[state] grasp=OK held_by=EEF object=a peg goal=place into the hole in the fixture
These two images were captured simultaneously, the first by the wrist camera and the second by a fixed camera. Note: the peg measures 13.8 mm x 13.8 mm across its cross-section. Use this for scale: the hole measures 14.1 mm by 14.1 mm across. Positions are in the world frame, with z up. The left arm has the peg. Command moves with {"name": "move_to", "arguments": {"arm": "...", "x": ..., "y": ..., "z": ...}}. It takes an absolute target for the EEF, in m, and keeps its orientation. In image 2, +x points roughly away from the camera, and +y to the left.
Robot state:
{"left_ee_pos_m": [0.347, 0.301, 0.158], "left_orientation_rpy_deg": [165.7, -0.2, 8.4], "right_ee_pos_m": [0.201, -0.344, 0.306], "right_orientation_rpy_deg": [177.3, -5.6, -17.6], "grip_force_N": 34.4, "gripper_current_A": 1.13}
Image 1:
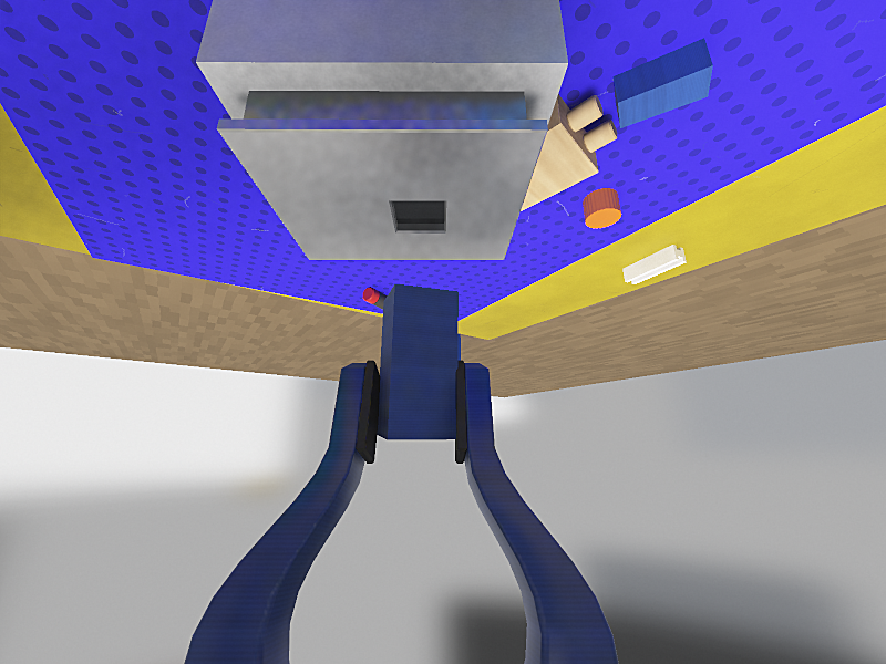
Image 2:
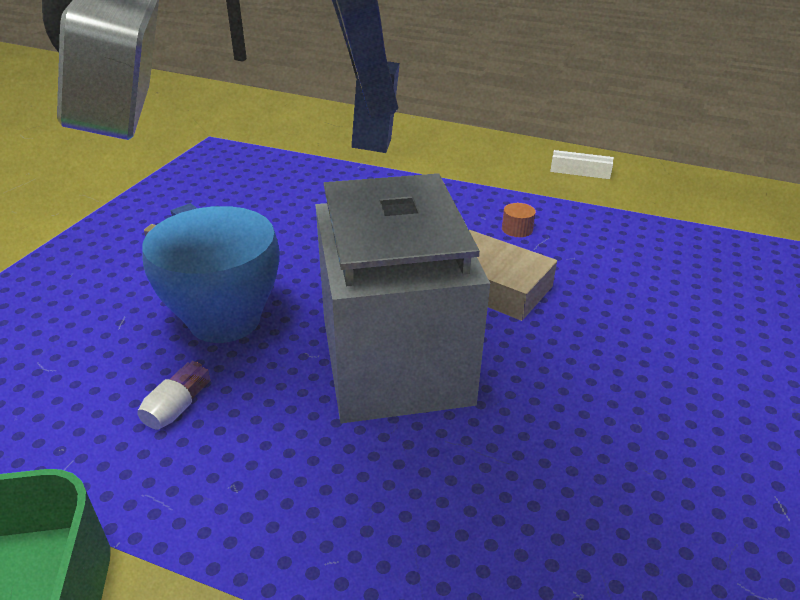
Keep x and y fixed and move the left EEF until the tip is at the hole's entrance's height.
{"name": "move_to", "arguments": {"arm": "left", "x": 0.347, "y": 0.301, "z": 0.129}}
